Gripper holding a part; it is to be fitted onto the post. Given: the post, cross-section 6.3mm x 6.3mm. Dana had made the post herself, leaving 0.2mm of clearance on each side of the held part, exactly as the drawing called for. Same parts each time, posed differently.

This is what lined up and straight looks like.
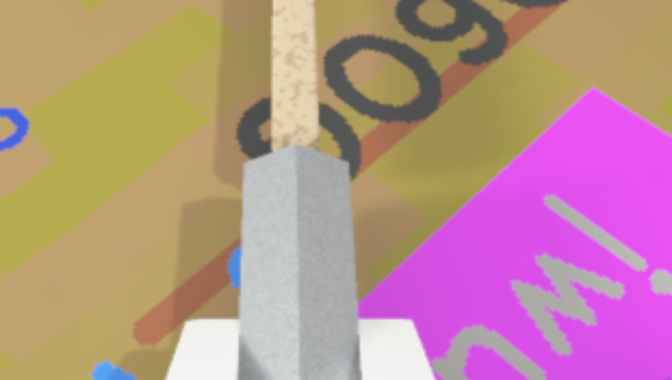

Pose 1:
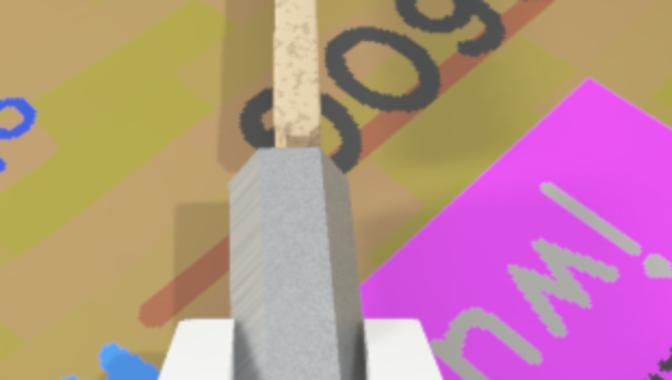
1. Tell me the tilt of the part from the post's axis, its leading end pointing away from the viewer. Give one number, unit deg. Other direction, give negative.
-0.7
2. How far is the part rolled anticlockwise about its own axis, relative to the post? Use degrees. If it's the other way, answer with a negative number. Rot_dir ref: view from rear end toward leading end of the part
-31.3
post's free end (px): (298, 143)
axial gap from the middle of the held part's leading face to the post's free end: 7.2 mm

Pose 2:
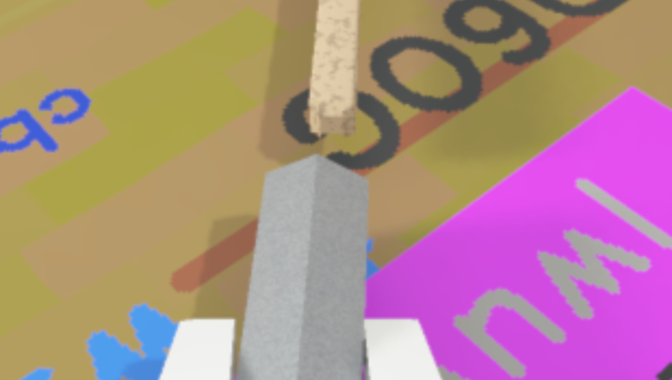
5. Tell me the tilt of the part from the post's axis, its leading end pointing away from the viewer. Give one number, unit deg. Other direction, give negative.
2.2
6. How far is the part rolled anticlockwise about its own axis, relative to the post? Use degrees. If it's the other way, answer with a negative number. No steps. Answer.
-2.7
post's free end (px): (331, 124)
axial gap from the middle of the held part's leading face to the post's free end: 12.4 mm

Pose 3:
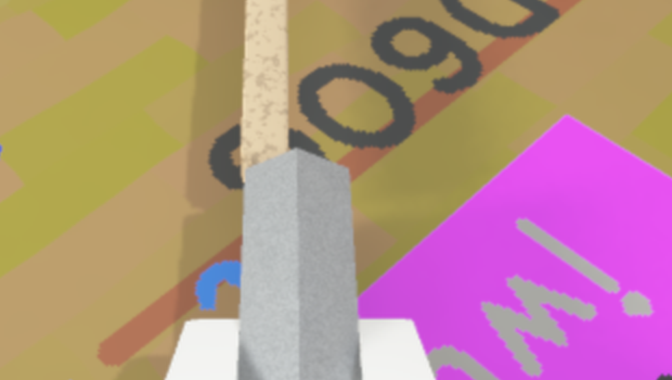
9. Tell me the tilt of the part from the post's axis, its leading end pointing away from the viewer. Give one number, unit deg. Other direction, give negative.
0.0
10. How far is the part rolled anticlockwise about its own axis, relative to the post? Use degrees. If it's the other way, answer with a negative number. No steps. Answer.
0.0
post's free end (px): (265, 175)
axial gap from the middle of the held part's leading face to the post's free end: 1.8 mm

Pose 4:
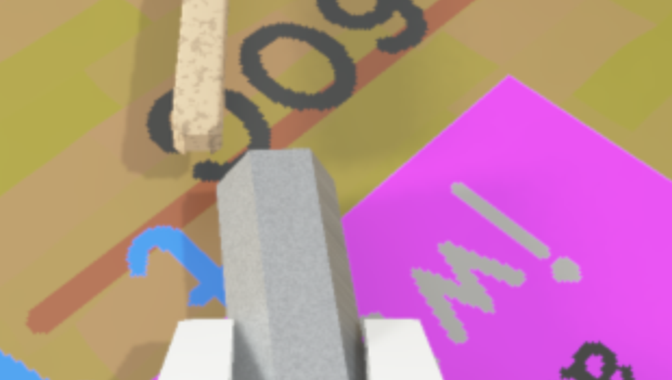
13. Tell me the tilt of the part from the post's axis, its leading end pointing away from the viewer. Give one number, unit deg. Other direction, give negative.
0.6
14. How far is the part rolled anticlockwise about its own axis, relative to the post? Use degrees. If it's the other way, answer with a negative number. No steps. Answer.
24.4
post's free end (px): (196, 143)
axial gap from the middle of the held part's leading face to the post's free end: 3.8 mm

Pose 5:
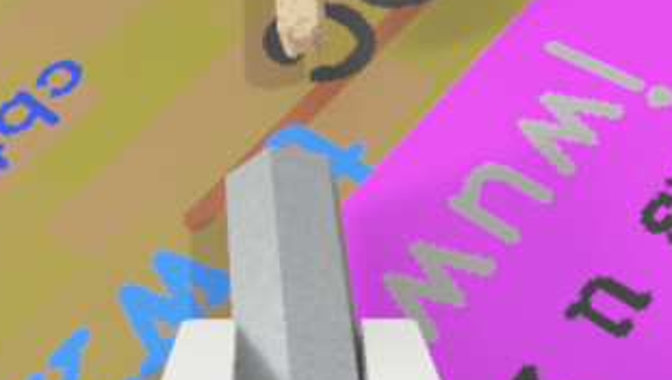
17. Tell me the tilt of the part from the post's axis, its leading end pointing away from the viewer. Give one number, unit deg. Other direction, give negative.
0.4
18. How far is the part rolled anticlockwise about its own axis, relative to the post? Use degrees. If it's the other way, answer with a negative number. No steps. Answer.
-1.6
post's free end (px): (303, 45)
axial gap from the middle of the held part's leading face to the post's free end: 23.8 mm

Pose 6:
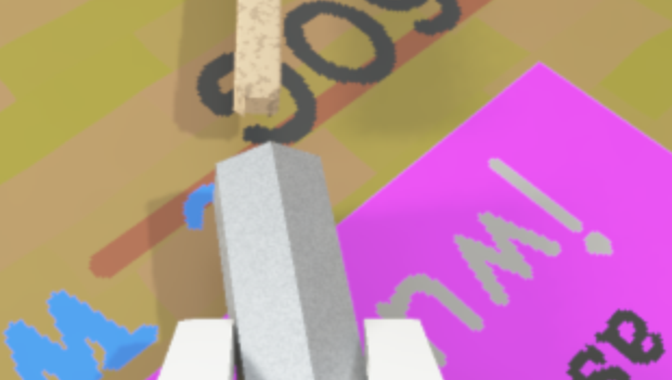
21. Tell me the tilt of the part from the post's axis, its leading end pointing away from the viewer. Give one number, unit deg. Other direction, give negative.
-2.9
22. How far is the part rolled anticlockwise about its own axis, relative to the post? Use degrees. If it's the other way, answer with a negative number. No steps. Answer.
-0.8
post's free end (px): (256, 105)
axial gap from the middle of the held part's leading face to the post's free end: 11.9 mm

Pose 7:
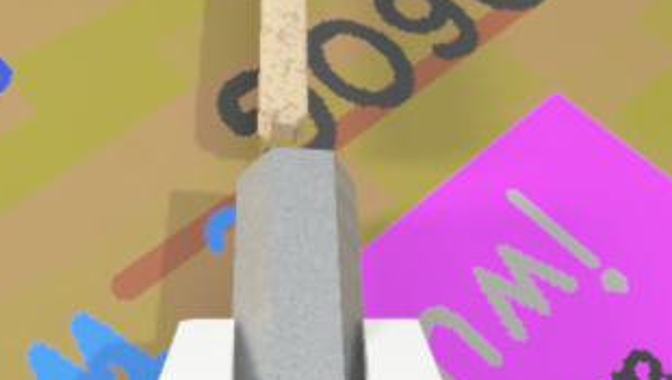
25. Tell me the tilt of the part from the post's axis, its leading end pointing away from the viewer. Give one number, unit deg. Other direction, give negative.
1.3
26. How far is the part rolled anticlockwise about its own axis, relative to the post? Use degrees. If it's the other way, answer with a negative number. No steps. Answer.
30.8
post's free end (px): (282, 131)
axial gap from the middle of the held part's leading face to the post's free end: 9.2 mm
